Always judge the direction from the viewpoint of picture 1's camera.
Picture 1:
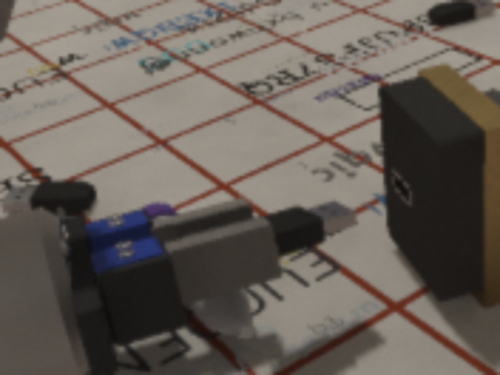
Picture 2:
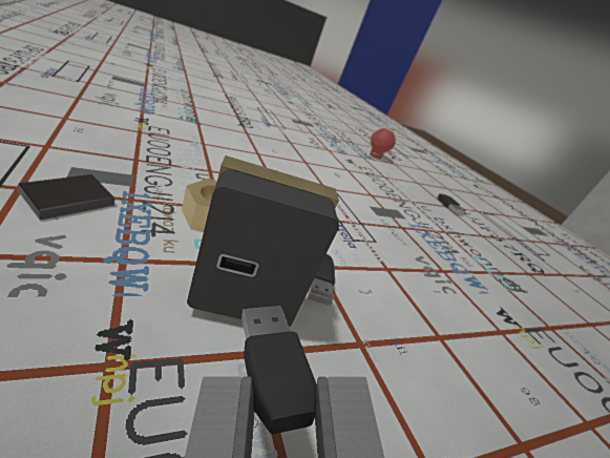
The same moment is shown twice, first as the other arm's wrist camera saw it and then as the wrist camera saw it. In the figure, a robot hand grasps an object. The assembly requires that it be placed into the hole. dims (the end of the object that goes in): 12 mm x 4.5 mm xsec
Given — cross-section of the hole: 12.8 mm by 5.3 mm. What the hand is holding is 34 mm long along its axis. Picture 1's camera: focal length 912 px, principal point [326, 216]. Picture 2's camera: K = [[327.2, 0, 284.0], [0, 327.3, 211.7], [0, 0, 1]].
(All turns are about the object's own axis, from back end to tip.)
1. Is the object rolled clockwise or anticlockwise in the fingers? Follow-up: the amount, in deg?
8° clockwise

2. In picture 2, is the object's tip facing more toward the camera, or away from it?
away
